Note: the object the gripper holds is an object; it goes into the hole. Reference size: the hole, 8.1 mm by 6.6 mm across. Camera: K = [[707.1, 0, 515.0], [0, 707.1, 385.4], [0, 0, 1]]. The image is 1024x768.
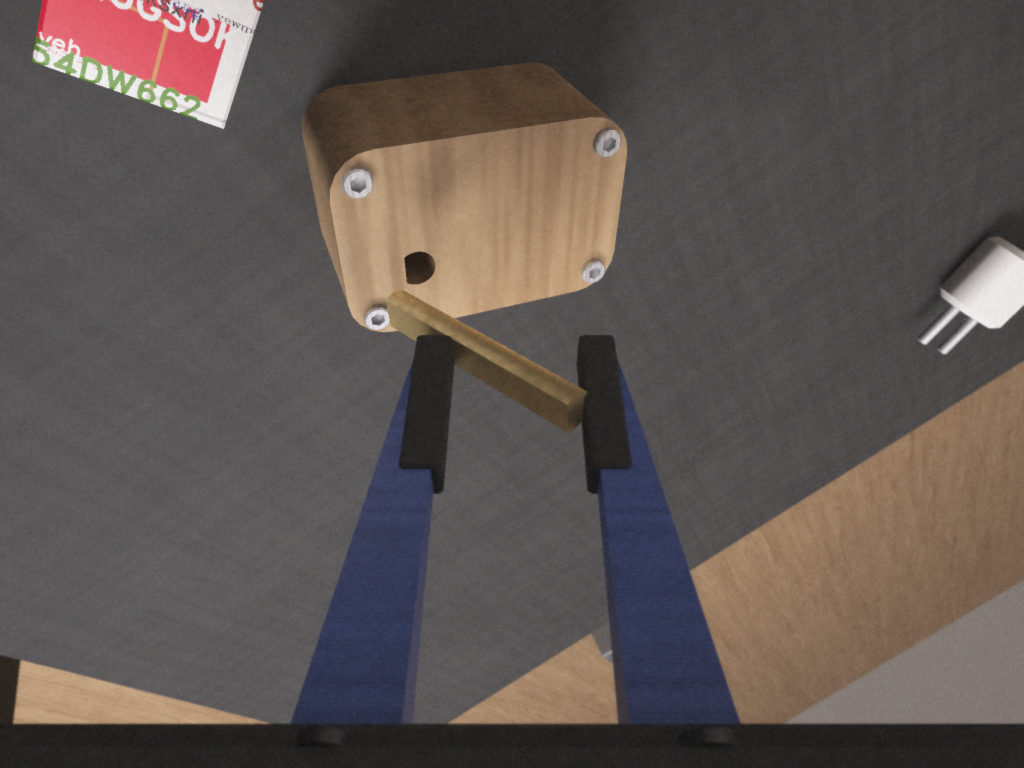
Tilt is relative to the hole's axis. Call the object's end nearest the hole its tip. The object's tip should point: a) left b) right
b

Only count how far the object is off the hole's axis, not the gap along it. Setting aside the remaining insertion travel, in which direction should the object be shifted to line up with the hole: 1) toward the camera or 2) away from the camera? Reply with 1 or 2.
2

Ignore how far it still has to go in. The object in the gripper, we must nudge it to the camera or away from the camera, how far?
Away from the camera, 6.5 mm.

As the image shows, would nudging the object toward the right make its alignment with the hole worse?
No

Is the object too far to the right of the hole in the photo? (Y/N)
N

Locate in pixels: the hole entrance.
[417, 268]

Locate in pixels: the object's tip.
[396, 308]

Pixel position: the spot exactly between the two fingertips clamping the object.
[515, 349]

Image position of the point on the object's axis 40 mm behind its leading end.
[561, 403]

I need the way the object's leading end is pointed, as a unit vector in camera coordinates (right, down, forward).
[-0.73, -0.43, 0.53]

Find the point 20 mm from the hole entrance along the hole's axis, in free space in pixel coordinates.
[445, 323]

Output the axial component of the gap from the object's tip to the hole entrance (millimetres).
17.7 mm

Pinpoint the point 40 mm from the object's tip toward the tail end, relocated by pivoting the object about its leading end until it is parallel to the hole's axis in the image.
[464, 462]

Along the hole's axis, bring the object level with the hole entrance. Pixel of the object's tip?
[374, 258]
